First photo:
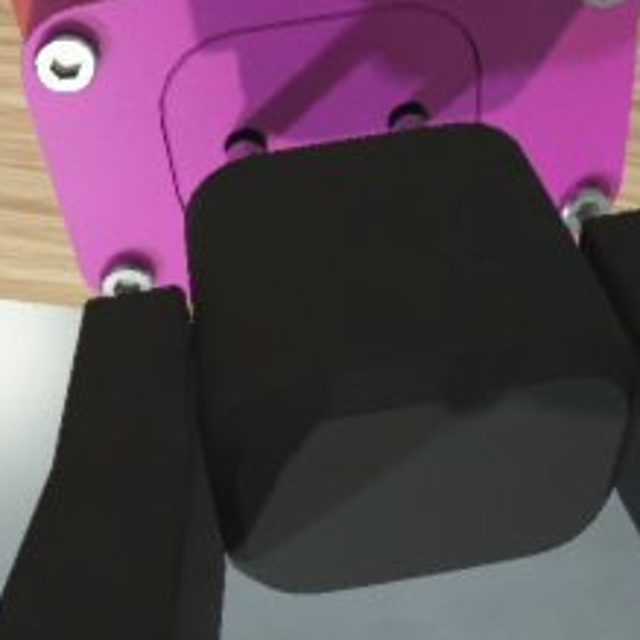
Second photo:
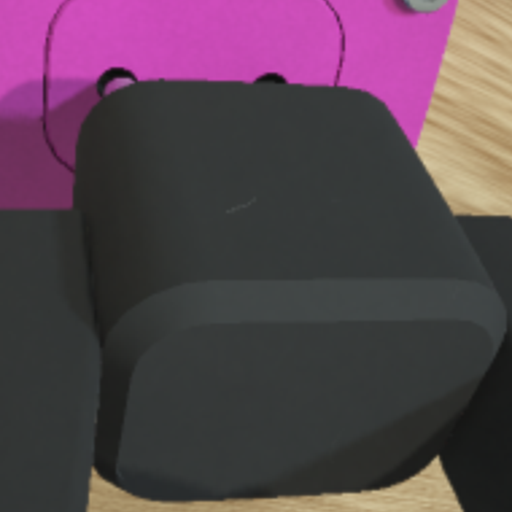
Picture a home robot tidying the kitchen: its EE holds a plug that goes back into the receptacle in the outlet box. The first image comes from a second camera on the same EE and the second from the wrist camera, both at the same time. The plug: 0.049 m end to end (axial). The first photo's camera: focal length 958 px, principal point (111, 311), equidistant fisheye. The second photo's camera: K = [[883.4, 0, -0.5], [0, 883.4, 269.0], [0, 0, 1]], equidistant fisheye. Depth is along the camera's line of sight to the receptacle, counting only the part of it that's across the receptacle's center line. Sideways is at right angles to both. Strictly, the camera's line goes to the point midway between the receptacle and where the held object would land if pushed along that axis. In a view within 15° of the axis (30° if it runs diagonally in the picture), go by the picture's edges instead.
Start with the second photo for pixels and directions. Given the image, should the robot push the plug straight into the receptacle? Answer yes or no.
Yes. It's lined up and straight, so guide it straight in.

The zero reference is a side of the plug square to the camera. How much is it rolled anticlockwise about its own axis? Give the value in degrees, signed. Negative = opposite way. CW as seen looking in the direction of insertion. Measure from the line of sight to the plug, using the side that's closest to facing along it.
-24
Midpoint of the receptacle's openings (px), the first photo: (327, 133)
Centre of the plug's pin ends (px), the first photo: (327, 141)
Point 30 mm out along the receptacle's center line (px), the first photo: (387, 313)
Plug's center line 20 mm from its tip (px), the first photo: (364, 253)
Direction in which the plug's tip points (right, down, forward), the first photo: [0.00, -0.67, 0.74]
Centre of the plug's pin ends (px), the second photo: (200, 93)
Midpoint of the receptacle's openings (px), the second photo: (194, 87)
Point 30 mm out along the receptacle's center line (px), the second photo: (249, 247)
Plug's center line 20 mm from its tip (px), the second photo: (235, 194)
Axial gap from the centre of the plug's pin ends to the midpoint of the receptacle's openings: 1.6 mm
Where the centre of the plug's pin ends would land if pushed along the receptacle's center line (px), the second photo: (197, 87)
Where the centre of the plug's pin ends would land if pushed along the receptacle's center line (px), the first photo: (324, 134)
